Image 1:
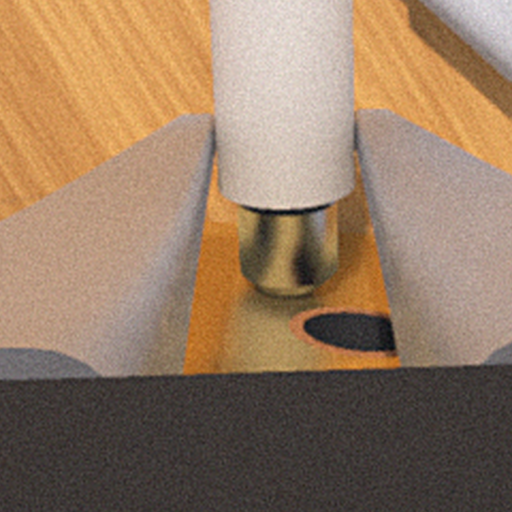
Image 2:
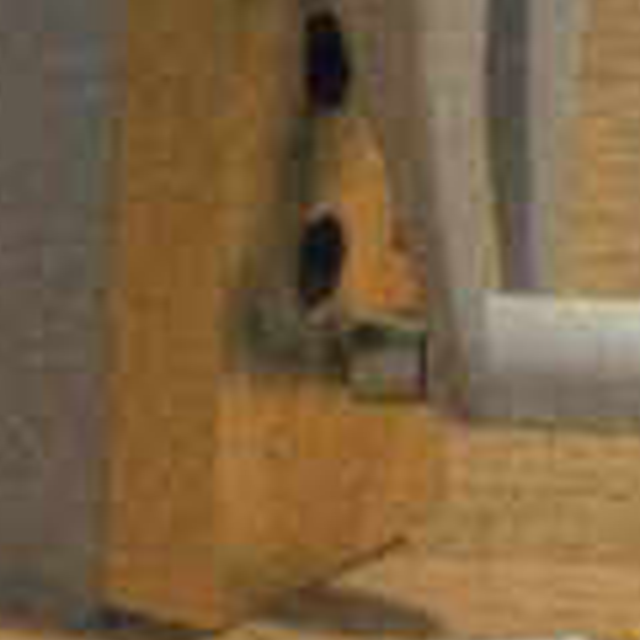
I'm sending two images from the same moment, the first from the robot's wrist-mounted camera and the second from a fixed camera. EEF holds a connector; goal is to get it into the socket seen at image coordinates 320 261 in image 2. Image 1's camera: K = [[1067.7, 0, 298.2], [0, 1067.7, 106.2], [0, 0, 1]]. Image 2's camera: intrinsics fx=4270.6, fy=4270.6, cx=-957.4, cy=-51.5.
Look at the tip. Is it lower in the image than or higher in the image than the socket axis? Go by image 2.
lower

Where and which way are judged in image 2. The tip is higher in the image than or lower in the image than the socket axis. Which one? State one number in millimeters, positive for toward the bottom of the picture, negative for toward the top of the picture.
12.0

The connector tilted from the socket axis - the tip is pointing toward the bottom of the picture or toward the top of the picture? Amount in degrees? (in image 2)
down, 8°

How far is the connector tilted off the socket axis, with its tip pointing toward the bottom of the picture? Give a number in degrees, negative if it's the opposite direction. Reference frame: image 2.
8

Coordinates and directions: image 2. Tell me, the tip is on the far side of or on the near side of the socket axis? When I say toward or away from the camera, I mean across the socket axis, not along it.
far side

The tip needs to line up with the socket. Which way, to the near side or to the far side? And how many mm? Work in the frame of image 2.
near side, 12.6 mm

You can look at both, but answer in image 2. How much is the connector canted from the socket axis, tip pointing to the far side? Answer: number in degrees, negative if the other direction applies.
-4

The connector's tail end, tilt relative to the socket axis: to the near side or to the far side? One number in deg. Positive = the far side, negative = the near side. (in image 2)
4

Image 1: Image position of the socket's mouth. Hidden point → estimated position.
(357, 331)

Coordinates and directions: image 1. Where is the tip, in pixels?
(289, 280)

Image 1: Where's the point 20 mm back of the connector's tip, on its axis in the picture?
(285, 141)

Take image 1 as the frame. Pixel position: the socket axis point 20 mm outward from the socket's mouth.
(373, 173)

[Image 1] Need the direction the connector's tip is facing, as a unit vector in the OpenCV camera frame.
[0.02, 0.96, 0.27]

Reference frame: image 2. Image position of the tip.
(352, 356)

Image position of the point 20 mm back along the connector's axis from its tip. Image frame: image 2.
(494, 363)

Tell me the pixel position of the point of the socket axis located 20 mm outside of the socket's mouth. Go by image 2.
(456, 287)

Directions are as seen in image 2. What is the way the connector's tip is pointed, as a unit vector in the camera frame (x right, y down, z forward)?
[-0.78, 0.01, 0.63]

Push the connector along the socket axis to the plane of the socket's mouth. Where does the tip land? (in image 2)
(346, 354)

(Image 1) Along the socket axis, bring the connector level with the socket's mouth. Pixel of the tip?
(288, 286)

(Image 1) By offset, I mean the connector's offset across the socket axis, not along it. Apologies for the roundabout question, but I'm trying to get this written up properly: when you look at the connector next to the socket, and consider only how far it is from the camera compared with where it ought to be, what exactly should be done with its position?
Move it closer to the camera

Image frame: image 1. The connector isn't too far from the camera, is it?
Yes, it is.
